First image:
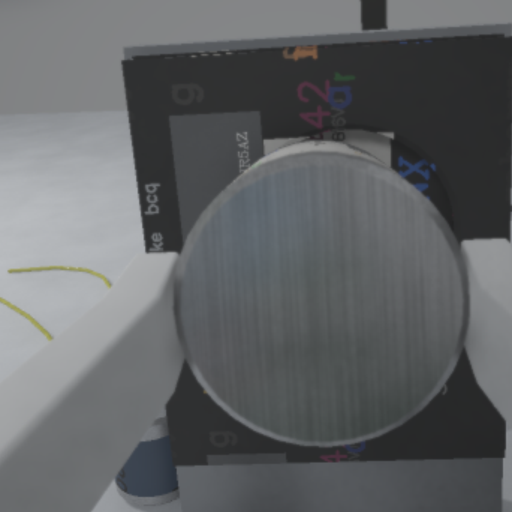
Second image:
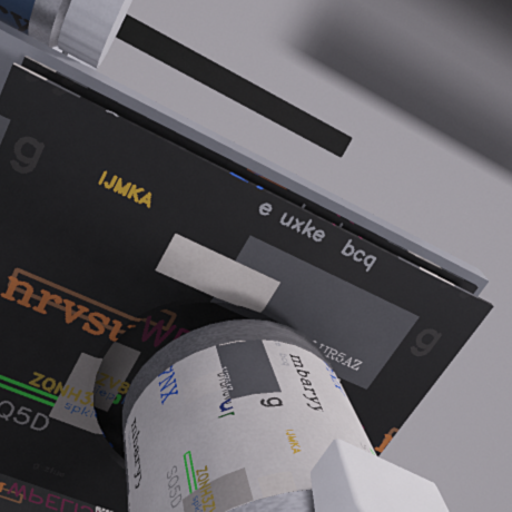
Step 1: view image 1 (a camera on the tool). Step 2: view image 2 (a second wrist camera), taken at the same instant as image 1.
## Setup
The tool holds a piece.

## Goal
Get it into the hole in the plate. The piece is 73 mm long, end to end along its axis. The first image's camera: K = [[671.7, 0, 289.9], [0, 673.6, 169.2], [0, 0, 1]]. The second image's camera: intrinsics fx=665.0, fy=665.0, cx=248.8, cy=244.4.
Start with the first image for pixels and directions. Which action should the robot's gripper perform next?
Swing the piece's rear end 10° to the far side, pivoting on its leading end. Shift the piece 9.3 mm right and 2.7 mm to the far side. Then push it straight in.
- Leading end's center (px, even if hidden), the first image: [319, 238]
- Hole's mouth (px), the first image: [348, 233]
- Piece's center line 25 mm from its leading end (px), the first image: [319, 255]
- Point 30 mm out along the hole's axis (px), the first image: [352, 271]
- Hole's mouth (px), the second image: [207, 402]
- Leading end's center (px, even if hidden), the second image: [230, 403]
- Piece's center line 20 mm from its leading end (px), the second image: [245, 455]
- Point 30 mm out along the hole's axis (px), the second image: [208, 473]
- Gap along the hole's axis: 9.9 mm
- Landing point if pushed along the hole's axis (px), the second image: [229, 382]
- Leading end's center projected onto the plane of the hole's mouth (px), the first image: [319, 227]

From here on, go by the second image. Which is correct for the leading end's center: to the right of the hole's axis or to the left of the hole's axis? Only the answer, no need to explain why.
Right

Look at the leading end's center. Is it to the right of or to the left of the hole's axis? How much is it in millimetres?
Right, 6.9 mm
